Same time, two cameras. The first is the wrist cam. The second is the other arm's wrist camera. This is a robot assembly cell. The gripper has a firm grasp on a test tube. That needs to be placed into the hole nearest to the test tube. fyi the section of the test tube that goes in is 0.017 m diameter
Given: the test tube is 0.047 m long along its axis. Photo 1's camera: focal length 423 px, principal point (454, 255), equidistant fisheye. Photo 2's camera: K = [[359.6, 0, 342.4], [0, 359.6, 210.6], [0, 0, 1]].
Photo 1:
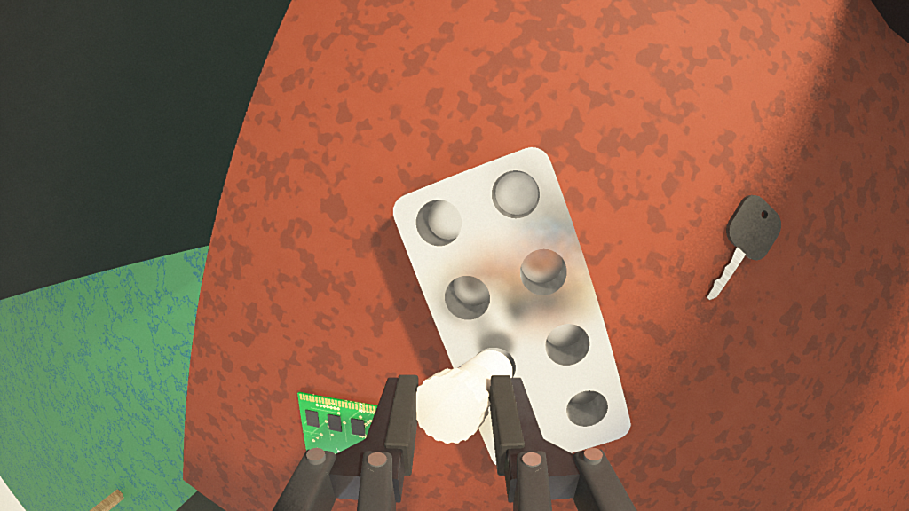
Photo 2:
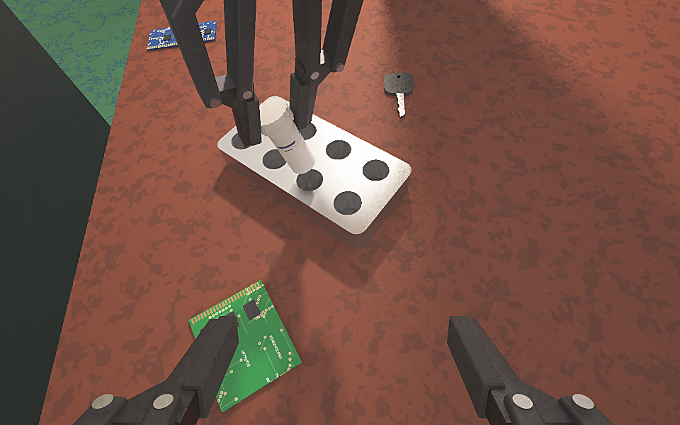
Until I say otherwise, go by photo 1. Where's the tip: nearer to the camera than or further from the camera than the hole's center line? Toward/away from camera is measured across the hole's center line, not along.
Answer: Nearer
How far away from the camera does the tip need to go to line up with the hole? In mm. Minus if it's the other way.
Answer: 4.3
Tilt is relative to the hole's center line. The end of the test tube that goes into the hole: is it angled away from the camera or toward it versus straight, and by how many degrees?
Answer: Away from the camera, 8°
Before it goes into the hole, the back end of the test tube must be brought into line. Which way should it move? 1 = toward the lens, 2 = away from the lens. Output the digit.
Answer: 2
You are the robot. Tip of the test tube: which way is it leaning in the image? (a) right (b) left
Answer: a
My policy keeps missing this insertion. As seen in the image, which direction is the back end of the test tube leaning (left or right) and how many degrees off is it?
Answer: Left, 13 degrees
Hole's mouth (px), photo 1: (493, 367)
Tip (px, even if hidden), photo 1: (491, 370)
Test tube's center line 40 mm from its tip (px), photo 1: (454, 402)
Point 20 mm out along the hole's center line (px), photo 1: (489, 389)
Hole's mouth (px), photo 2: (309, 179)
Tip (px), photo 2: (303, 164)
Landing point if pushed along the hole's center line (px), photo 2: (306, 175)
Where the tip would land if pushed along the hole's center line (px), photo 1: (494, 358)
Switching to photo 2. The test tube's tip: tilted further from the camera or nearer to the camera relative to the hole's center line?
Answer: Nearer
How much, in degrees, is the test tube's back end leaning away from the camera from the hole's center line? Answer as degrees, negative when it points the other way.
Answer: 6
